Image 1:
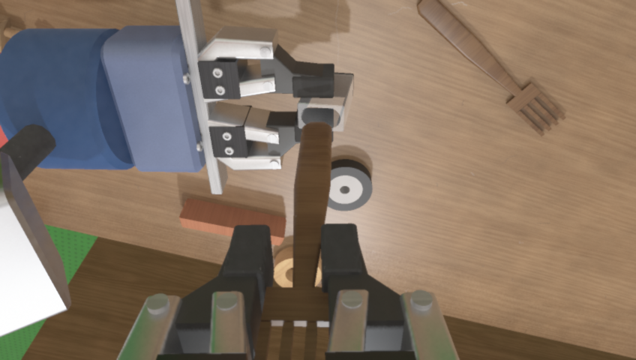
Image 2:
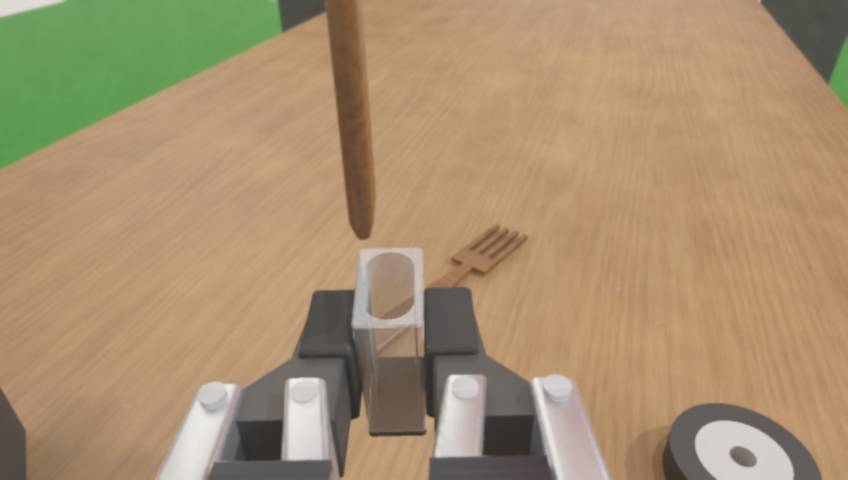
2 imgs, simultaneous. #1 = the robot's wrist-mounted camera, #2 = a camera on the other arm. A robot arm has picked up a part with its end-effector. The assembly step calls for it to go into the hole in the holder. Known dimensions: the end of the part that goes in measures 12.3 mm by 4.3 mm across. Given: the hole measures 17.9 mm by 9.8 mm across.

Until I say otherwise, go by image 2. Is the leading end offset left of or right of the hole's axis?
left
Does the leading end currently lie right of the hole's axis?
no
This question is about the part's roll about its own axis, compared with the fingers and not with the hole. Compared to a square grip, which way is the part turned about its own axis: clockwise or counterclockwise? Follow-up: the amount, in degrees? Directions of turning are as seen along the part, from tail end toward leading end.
0.0 degrees
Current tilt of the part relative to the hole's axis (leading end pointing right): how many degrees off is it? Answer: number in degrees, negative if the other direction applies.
-1.1
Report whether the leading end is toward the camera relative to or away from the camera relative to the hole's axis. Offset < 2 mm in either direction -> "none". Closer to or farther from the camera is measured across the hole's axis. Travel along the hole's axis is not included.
none
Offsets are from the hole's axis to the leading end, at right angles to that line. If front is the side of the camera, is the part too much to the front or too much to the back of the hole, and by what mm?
Too much to the back, 1.4 mm.
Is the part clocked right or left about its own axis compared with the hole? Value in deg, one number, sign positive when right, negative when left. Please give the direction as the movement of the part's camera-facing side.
+0.5
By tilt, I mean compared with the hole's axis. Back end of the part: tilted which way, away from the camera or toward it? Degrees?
Away from the camera, 7.9°
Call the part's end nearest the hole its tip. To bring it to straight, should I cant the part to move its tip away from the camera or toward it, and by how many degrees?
Tip away from the camera, 7.9°
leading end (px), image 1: (317, 124)
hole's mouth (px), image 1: (320, 117)
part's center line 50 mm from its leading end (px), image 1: (311, 198)
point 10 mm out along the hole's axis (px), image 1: (316, 128)
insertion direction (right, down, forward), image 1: [0.18, -0.57, 0.80]
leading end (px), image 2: (364, 228)
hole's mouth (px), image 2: (389, 283)
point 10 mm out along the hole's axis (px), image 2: (385, 245)
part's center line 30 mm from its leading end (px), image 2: (349, 58)
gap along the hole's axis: 13.3 mm
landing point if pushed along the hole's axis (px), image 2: (370, 280)
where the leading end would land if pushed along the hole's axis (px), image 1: (322, 110)
